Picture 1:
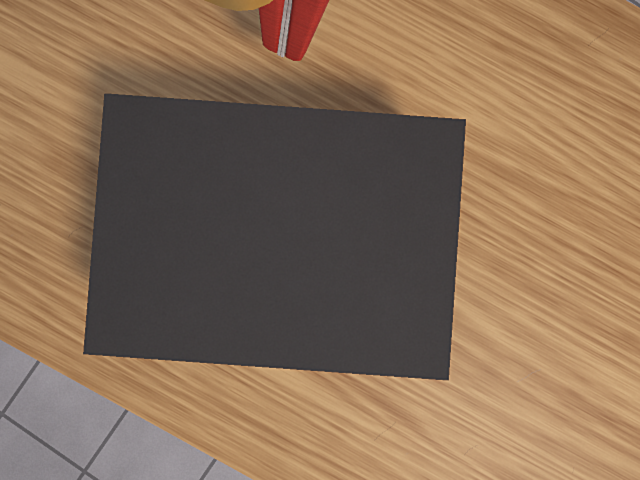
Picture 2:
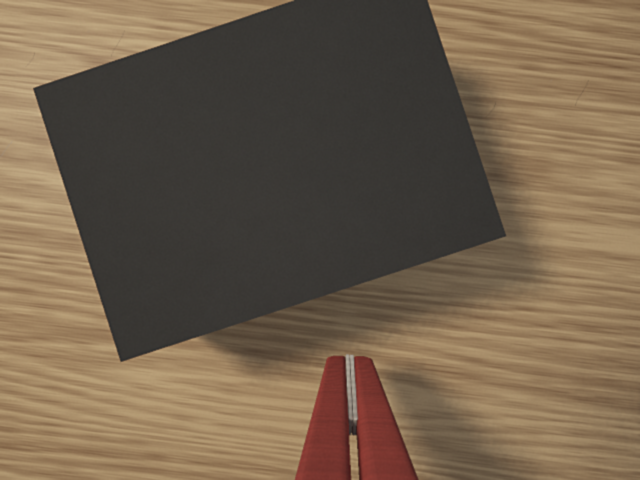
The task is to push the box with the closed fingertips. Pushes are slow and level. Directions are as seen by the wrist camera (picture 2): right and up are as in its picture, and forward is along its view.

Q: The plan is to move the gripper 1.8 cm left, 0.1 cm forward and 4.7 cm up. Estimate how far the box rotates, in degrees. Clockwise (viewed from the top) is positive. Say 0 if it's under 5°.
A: 0

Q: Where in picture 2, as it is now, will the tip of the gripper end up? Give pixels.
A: [302, 238]

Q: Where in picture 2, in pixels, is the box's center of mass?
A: [277, 175]

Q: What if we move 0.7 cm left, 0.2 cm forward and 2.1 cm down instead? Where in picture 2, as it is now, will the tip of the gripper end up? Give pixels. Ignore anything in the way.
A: [331, 414]

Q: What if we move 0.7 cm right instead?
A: [368, 362]

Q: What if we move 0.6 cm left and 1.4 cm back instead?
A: [333, 374]

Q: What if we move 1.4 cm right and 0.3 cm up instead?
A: [385, 355]
